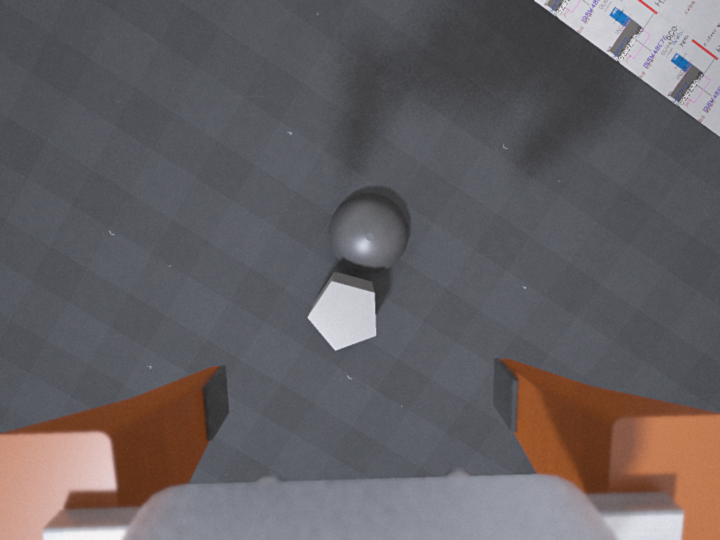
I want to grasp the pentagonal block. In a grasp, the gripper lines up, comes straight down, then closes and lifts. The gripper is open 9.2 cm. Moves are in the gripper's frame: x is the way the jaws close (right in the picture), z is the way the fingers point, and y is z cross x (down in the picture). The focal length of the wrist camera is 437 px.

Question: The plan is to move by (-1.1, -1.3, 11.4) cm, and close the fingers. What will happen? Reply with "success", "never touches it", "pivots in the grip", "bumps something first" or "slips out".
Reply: success
